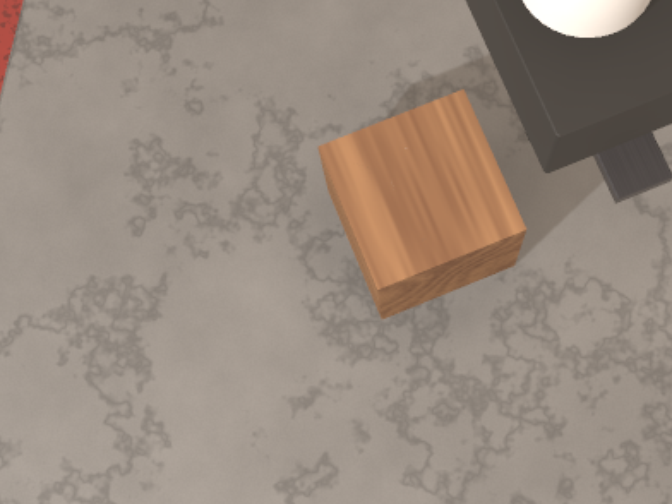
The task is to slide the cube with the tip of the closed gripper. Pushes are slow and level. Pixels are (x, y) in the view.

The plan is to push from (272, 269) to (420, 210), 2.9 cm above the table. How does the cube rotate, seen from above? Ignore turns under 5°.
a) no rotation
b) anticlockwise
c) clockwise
a
